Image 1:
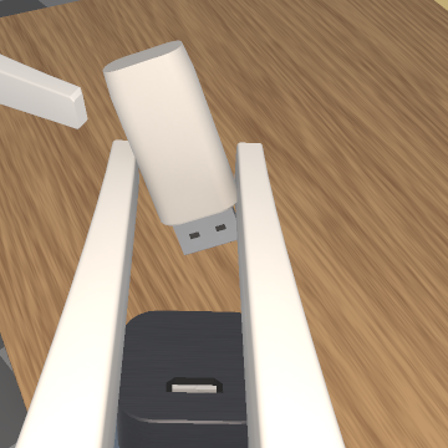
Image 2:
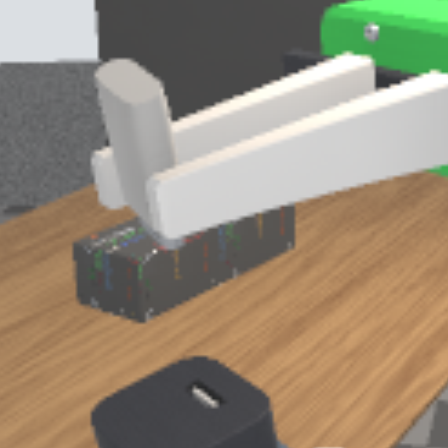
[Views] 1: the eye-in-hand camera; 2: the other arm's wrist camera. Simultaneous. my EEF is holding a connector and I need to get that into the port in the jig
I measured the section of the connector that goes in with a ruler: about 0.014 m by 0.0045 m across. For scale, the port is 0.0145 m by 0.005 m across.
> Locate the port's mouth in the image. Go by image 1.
[194, 384]

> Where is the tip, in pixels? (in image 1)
[213, 242]

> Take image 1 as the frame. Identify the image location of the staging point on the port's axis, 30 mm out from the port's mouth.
[197, 294]

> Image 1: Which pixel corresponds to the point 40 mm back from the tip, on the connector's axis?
[153, 84]

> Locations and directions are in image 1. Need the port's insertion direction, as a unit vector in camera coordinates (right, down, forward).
[-0.02, 0.87, 0.49]

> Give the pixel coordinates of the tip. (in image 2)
[160, 233]

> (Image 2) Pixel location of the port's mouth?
[204, 394]

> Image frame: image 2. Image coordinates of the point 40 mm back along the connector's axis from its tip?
[133, 104]

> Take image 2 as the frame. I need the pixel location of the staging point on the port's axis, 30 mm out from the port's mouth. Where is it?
[180, 294]

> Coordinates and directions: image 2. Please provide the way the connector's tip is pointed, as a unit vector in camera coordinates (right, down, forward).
[0.16, 0.53, 0.83]

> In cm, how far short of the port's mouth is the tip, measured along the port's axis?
4.55 cm

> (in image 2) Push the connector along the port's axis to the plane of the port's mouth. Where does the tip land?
[198, 389]

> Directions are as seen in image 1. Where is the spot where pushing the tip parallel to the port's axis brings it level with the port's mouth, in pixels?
[207, 385]

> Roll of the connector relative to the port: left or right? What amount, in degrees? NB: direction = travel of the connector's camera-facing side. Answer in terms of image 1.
0 deg

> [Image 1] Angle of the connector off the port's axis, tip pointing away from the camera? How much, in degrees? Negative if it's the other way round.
-8

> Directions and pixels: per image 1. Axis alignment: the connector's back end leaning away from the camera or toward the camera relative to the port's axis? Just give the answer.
Away

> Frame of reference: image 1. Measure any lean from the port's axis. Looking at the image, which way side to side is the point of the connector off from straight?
Right

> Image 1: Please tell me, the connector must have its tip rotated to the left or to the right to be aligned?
To the left.

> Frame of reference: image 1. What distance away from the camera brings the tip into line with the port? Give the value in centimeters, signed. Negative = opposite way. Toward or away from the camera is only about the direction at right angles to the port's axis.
+0.01
